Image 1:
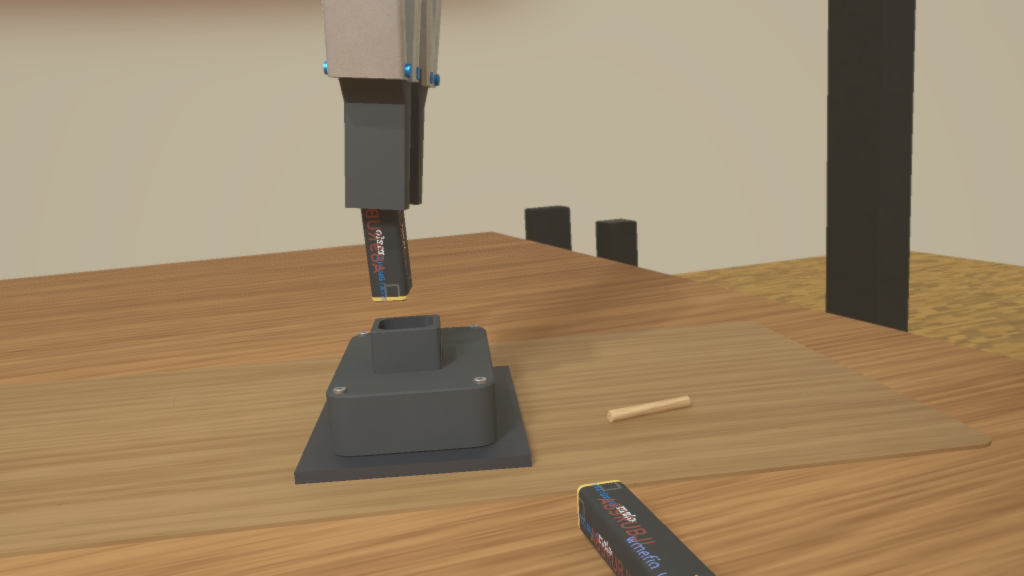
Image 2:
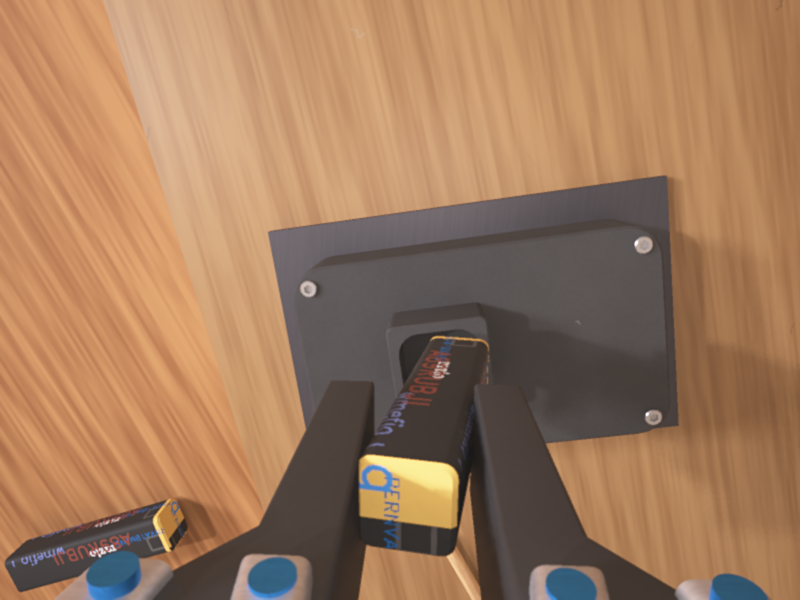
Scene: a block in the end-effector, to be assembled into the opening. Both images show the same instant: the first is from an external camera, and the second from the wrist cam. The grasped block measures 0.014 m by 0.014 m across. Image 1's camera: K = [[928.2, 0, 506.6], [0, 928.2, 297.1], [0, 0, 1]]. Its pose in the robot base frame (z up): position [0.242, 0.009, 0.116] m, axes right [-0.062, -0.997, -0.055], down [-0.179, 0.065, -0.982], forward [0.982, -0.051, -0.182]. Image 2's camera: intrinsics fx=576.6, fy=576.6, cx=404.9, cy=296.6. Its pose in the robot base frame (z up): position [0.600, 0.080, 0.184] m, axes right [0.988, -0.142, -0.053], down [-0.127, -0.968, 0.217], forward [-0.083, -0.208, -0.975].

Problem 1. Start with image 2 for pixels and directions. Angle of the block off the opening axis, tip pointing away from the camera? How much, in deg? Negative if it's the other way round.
1
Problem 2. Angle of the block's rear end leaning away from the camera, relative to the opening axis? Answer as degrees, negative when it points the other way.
-1
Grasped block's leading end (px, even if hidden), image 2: (458, 365)
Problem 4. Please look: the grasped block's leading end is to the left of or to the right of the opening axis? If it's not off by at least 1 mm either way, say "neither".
Right
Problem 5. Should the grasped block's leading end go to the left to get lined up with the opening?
Yes
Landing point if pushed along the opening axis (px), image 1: (395, 321)
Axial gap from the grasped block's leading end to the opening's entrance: 10.0 mm
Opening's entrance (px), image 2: (441, 370)
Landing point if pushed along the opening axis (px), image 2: (456, 352)
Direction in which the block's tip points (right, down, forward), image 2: [0.21, -0.20, 0.96]
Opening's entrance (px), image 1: (406, 322)
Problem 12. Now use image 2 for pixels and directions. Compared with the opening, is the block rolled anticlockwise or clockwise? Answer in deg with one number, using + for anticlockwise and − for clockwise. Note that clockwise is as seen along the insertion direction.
-9
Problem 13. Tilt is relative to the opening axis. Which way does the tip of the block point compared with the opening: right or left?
Right
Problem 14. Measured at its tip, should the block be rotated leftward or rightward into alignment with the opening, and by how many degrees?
Leftward, 9°
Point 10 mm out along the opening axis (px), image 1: (404, 297)
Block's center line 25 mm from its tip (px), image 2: (443, 406)
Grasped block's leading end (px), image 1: (393, 295)
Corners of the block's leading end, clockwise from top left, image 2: (432, 337), (486, 341), (484, 392), (431, 388)
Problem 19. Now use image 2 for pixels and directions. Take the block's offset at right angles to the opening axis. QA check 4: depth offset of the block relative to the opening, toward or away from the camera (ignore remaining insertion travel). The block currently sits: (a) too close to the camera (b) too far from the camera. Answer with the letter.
a
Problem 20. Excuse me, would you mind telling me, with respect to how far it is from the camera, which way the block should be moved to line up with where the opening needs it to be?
Farther from the camera
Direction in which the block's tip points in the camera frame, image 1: [0.08, 0.94, 0.33]
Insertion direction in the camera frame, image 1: [0.06, 0.98, 0.18]
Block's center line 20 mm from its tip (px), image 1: (387, 246)
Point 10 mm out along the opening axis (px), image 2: (442, 385)
